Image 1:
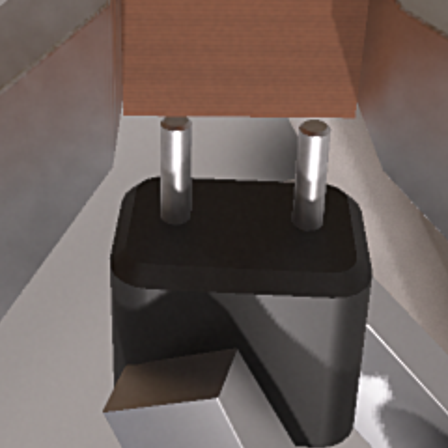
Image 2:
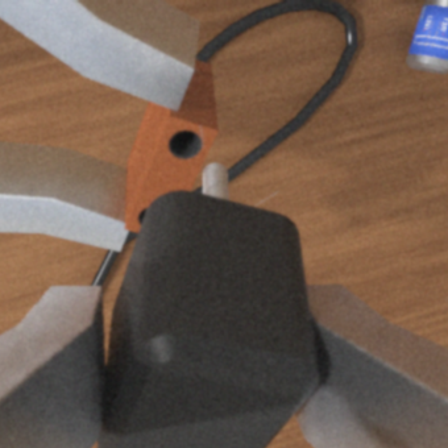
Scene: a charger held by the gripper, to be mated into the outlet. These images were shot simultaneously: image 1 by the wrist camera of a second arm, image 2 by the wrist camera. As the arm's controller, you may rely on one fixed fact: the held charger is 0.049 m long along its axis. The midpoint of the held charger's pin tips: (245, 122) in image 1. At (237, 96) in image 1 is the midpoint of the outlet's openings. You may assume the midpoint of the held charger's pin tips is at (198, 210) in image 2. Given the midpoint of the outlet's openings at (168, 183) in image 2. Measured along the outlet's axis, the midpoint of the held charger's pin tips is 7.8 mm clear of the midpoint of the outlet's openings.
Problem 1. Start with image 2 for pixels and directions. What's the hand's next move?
Swing the charger's back end 3 deg to the right, pivoting on its tip. Roll it 3 deg clockwise, as seen from its back end. Shift the charger 6 mm to the left and 1 mm nearer to the camera. Then slide it straight in.

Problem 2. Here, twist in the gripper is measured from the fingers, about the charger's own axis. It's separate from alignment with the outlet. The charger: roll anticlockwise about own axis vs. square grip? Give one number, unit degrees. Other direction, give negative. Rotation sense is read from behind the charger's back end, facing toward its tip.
-16

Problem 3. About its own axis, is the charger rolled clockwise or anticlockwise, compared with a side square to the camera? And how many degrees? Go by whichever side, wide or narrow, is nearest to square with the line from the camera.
clockwise, 18 deg
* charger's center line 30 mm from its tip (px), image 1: (237, 293)
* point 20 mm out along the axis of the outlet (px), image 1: (232, 218)
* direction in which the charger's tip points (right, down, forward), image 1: [0.01, -0.90, -0.44]
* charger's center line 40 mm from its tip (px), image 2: (198, 380)
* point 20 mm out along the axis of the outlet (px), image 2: (170, 255)
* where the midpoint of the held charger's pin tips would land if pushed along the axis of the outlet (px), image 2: (196, 184)
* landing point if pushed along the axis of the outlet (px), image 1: (247, 74)
